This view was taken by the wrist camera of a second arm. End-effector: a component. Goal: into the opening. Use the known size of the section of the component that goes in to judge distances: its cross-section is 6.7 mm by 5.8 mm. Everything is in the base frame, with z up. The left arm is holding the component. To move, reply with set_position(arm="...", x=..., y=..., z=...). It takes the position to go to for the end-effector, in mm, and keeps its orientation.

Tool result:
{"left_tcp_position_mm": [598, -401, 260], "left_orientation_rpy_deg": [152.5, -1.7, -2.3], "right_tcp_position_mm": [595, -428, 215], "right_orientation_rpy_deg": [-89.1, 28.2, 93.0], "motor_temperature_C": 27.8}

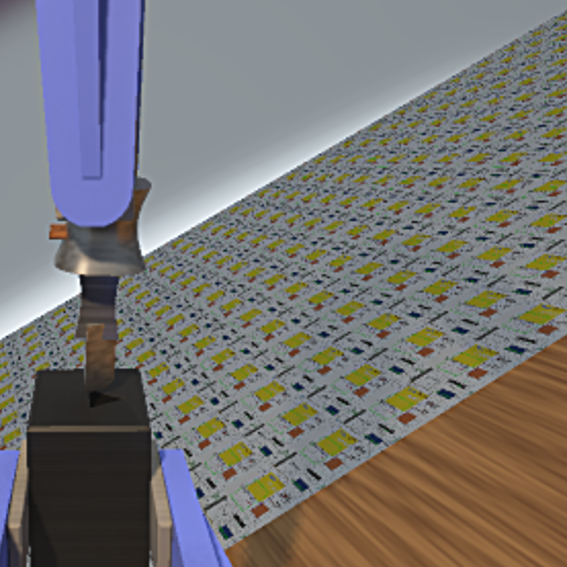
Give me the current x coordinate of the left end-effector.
598
